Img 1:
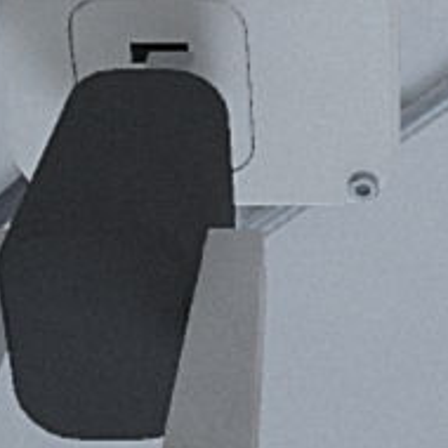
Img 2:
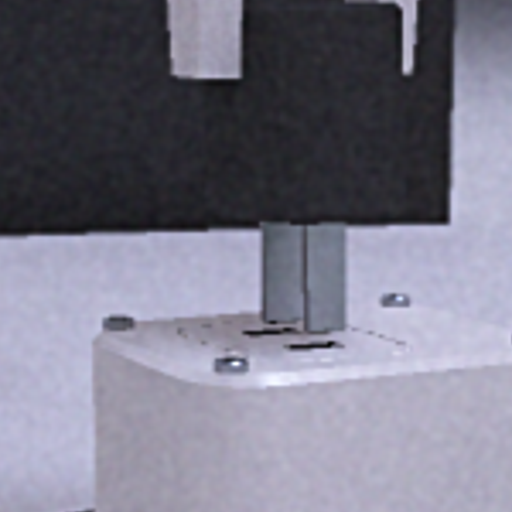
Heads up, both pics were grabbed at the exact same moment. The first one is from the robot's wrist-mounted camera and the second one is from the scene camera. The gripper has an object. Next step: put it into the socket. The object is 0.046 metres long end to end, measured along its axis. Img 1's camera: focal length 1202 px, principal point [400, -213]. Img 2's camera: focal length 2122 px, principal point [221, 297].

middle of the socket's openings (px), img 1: [163, 89]
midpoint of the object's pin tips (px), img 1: [175, 92]
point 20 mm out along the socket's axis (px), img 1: [134, 184]
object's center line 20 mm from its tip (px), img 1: [147, 183]
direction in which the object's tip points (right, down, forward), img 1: [0.01, -0.35, 0.94]
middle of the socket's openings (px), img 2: [291, 338]
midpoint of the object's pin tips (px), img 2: [303, 327]
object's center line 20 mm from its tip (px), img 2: [302, 189]
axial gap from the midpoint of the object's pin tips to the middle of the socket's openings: 1.5 mm
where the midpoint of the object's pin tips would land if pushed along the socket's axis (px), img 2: [303, 337]
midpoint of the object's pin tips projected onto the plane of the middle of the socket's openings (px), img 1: [177, 86]
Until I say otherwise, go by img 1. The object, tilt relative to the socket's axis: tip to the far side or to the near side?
far side
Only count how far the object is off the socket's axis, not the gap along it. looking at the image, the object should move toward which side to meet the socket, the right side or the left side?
the left side
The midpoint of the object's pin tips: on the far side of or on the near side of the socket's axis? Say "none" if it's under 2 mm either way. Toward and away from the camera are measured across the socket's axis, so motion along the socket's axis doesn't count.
none
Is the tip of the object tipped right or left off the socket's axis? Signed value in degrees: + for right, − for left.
+1
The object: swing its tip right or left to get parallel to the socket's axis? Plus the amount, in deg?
left, 1 degree
